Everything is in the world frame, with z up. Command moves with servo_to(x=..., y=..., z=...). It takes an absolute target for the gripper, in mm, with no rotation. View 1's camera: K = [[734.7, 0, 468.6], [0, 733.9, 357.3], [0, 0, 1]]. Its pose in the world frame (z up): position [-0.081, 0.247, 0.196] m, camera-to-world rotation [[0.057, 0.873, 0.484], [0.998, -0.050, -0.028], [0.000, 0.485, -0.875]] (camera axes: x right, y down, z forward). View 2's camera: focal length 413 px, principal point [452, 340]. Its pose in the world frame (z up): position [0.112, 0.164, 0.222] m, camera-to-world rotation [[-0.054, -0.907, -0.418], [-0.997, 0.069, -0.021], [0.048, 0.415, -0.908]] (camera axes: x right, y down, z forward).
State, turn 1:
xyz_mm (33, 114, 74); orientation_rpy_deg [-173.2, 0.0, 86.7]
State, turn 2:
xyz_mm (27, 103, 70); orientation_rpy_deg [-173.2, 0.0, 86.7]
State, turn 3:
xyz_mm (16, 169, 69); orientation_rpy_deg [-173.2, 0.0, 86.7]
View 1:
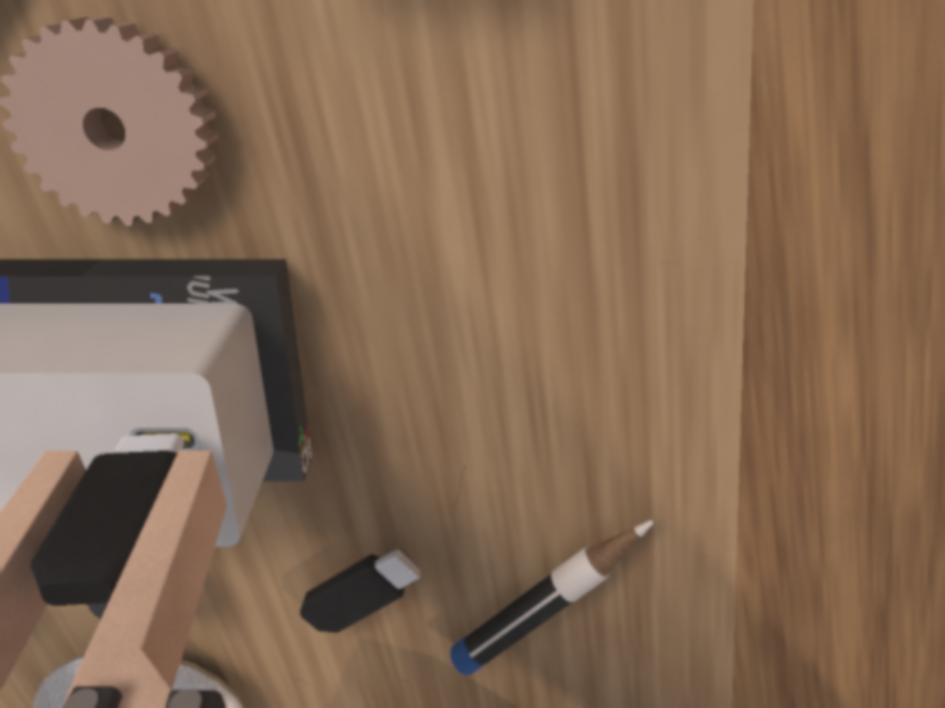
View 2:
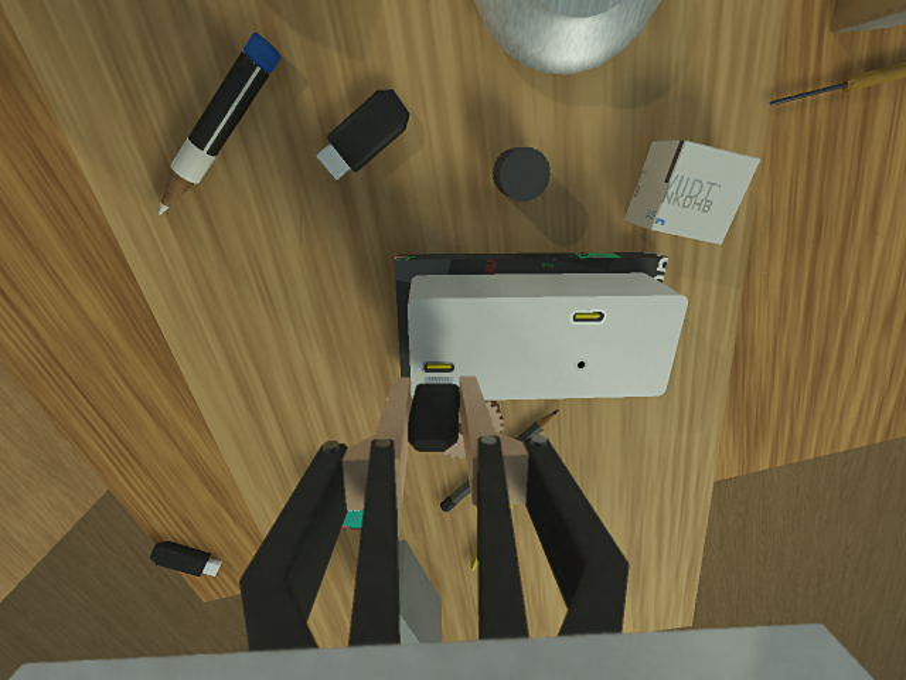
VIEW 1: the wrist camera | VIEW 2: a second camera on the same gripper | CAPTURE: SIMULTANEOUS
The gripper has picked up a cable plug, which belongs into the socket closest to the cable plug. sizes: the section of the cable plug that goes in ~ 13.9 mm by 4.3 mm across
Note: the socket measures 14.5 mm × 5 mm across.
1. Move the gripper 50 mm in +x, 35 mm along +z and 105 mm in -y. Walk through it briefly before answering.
Now at (16, 169, 69)
Move by (50, -105, 35)
x: 16 + 50 = 66
y: 169 - 105 = 64
z: 69 + 35 = 104
Answer: servo_to(x=66, y=64, z=104)
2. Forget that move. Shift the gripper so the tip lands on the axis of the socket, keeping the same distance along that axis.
servo_to(x=19, y=169, z=69)
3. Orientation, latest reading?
[-173.2, 0.0, 86.7]
